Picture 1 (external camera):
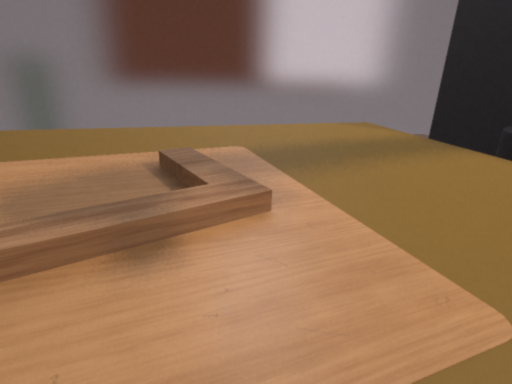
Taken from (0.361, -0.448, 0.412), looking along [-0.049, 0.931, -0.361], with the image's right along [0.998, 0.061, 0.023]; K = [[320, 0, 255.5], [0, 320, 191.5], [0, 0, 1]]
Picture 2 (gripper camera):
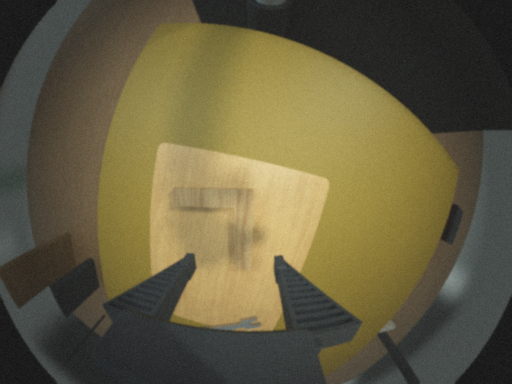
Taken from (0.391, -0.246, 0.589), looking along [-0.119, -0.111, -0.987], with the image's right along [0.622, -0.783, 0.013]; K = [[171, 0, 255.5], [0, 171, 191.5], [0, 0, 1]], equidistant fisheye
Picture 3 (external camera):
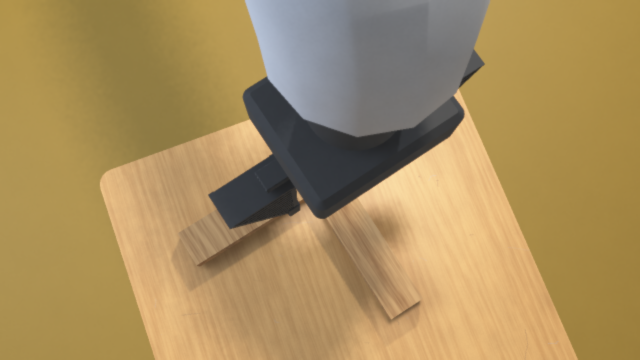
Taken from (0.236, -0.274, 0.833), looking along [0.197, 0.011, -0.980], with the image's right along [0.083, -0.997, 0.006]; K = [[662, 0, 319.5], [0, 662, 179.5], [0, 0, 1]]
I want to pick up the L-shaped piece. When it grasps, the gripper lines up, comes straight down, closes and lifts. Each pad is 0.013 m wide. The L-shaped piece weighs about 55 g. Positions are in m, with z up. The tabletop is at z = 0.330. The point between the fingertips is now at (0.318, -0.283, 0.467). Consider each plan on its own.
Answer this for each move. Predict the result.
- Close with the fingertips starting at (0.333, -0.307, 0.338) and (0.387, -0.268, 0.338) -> The fingers miss it, and close on air.
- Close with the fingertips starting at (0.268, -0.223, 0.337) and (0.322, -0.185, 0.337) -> It's held firmly, and lifts cleanly.
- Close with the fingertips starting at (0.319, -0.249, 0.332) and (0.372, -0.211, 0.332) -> A finger hits the L-shaped piece on the way in.
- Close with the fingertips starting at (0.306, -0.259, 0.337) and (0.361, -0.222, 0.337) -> It's held firmly, and lifts cleanly.
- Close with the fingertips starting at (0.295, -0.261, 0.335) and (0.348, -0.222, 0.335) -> It's held firmly, and lifts cleanly.
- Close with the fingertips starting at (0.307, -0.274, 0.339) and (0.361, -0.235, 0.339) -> A finger hits the L-shaped piece on the way in.
